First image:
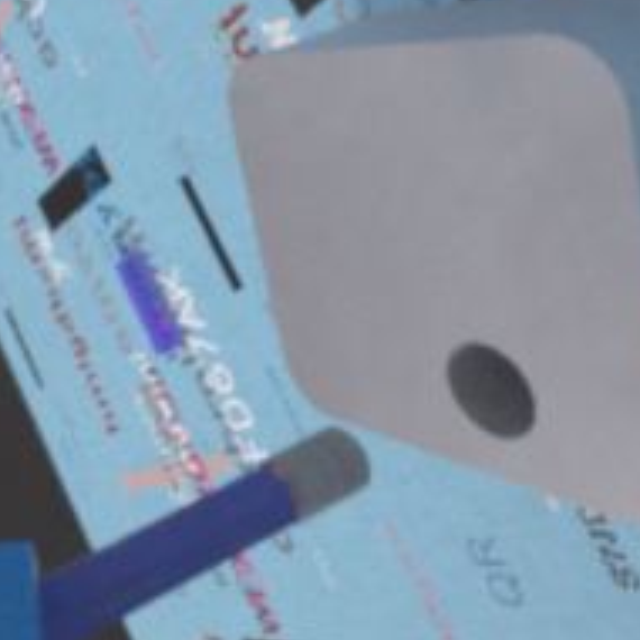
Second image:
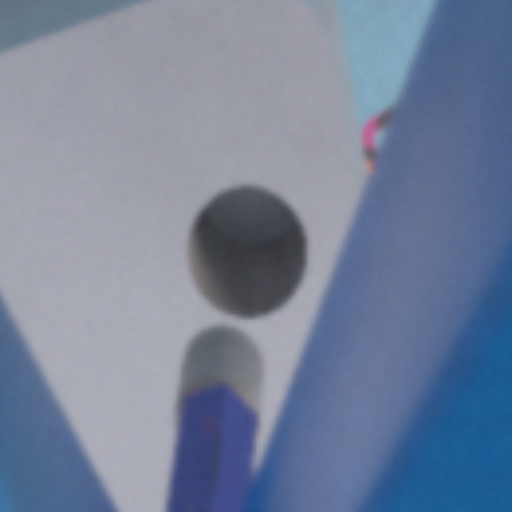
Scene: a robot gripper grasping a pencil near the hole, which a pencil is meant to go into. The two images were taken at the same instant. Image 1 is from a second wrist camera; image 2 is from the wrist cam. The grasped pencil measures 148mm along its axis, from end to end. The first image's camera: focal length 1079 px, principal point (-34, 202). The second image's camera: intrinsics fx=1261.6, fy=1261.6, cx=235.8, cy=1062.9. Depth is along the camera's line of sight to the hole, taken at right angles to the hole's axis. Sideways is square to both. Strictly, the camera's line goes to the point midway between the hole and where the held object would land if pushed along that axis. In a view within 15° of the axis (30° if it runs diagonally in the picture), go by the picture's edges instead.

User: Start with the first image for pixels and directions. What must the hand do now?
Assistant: It's lined up and straight, so slide it straight in.
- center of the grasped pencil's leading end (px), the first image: (349, 455)
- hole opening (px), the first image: (489, 390)
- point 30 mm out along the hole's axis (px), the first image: (354, 464)
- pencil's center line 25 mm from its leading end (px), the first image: (222, 523)
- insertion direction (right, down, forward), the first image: [0.88, -0.32, 0.37]
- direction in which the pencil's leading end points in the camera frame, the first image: [0.88, -0.31, 0.37]
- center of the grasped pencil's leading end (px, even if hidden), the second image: (223, 364)
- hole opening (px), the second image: (247, 254)
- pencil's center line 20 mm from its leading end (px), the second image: (213, 447)
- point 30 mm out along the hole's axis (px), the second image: (238, 358)
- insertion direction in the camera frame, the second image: [0.04, -0.82, 0.58]
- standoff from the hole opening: 30.8 mm
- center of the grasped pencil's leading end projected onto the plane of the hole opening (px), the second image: (234, 257)
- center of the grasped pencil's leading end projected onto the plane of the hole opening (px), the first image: (488, 380)
